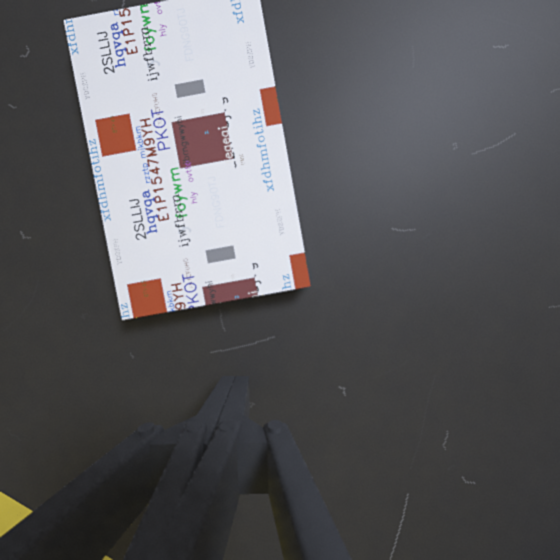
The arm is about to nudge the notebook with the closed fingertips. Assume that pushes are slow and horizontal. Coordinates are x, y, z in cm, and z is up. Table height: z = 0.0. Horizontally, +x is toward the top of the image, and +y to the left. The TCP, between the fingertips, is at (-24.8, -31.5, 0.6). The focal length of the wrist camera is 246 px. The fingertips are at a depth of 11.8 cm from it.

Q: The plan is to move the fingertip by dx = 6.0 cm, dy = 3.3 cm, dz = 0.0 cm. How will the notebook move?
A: It slides, and turns clockwise by about 10° (seen from above).
